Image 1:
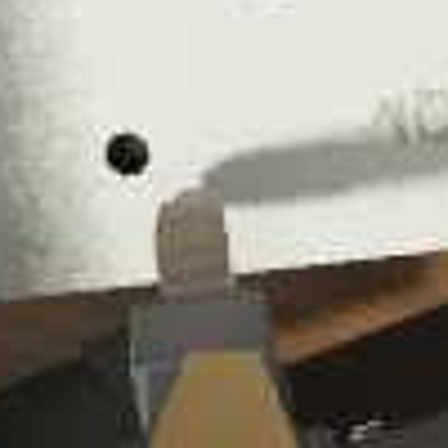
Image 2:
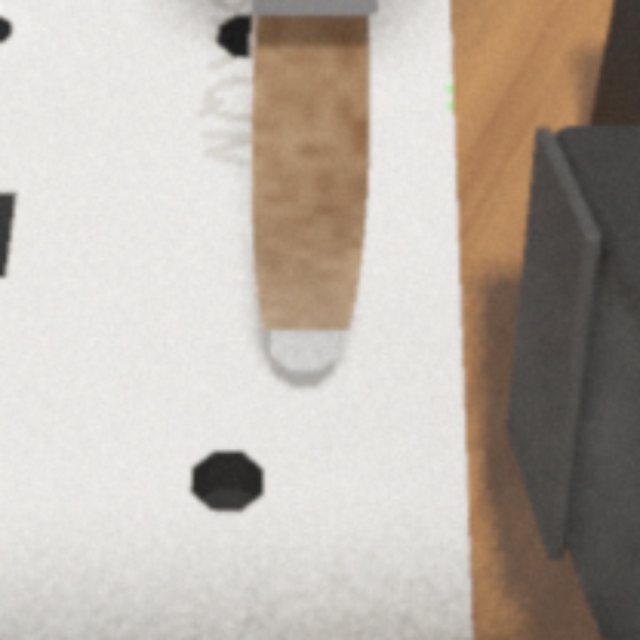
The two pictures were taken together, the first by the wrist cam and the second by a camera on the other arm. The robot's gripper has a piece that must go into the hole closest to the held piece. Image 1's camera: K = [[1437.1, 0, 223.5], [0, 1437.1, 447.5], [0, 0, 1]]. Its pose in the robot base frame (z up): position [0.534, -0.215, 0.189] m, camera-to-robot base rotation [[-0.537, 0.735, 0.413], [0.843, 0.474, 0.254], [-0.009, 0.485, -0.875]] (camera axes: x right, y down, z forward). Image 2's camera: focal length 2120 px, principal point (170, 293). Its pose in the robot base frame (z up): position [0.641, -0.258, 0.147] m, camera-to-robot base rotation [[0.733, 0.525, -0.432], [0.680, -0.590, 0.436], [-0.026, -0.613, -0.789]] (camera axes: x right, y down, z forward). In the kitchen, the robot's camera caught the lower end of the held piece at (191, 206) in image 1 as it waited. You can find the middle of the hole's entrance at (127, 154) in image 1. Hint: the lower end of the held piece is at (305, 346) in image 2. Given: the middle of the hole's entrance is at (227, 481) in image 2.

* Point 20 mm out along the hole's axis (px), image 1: (114, 211)
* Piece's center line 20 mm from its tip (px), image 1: (196, 267)
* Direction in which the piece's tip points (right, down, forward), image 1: [-0.05, -0.47, 0.88]
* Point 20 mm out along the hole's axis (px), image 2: (225, 309)
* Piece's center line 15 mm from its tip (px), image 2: (307, 199)
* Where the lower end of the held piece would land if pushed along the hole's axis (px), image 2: (302, 399)
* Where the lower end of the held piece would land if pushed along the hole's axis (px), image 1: (192, 188)
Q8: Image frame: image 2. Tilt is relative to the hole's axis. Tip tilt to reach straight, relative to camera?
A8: 3° away from the camera.
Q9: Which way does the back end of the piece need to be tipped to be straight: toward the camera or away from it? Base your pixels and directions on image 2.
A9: The back end needs to be tipped toward the camera.
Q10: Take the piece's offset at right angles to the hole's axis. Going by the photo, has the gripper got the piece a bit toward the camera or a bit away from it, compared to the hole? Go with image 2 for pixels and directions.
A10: A bit away from the camera, 7 mm.
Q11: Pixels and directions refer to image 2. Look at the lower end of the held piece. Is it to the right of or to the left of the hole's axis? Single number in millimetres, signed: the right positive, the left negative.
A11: 5
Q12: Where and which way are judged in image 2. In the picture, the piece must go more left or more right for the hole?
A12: More left
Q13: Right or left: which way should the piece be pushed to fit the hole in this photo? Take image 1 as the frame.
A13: It should be pushed to the left.
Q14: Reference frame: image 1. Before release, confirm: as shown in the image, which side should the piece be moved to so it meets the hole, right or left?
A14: Left
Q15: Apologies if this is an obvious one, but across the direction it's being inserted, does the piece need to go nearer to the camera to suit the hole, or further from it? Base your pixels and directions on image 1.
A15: nearer
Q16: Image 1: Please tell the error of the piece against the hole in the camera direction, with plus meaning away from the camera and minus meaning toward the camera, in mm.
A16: +3 mm
